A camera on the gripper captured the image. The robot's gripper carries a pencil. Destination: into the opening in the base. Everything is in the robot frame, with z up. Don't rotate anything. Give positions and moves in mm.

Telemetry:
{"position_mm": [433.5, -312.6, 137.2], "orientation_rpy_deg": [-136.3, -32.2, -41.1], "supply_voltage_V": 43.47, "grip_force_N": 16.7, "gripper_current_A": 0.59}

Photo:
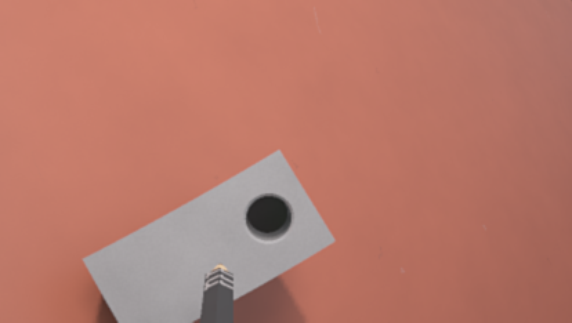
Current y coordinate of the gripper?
-312.6 mm
